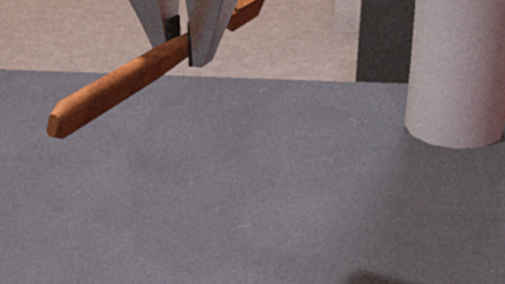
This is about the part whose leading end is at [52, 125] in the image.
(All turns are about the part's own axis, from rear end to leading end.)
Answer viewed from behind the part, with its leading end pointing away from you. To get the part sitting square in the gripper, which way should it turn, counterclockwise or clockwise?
Clockwise
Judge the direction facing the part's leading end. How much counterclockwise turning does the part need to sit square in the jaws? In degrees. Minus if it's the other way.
23
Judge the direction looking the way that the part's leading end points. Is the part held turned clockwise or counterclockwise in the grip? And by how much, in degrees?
23° counterclockwise
